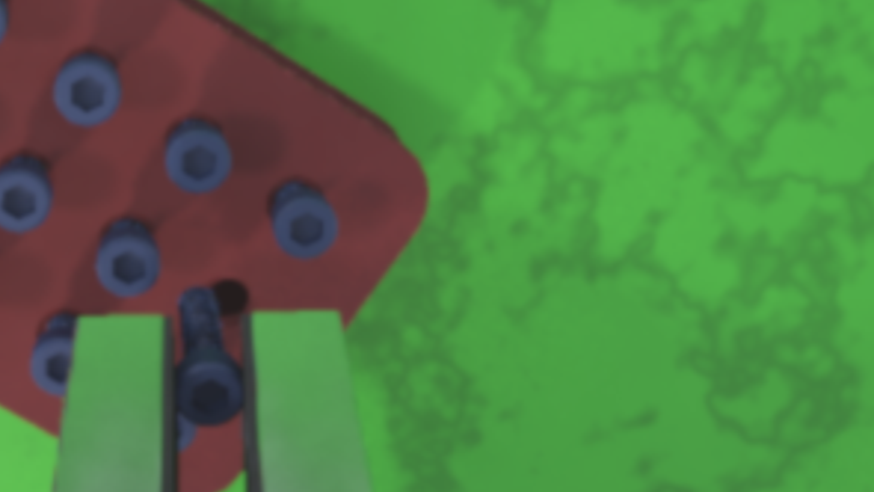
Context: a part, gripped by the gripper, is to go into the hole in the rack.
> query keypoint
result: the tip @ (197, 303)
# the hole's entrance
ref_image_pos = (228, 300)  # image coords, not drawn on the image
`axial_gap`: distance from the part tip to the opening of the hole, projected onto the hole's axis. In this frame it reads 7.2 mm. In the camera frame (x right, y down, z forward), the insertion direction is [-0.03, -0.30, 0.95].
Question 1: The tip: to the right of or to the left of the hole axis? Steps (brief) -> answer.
Tip at (197, 303), hole at (228, 300)
Gap along the axis ≈ 7.2 mm
Pushed straight in, it lands at (194, 283)
Its miss has a component of 30.8 px to the left
Scale that way ≈ 7.71 px/mm
Offset = 30.8 / 7.71 = 4.0 mm
So: left

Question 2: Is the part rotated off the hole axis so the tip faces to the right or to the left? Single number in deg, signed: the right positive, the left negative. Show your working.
Tip at (197, 303)
20 mm back along its center line: (206, 373)
If it were straight, that would be at (206, 366)
The difference has a component of 1.1 px to the left
At about 9.01 px/mm, that's 1.1 / 9.01 = 0.1 mm
Its tail end leans asin(0.1 / 20) = 0° that way
So: 0

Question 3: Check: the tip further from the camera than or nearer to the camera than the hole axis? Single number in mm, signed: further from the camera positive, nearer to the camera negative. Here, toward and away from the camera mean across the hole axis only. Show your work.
Tip at (197, 303), hole at (228, 300)
Gap along the axis ≈ 7.2 mm
Pushed straight in, it lands at (194, 283)
Its miss has a component of 22.6 px nearer to the camera
Scale that way ≈ 7.23 px/mm
Offset = 22.6 / 7.23 = 3.1 mm
So: -3.1

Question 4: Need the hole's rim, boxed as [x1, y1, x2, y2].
[207, 280, 249, 320]

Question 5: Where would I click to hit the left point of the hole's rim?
(207, 304)

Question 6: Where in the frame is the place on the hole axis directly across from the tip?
(233, 320)
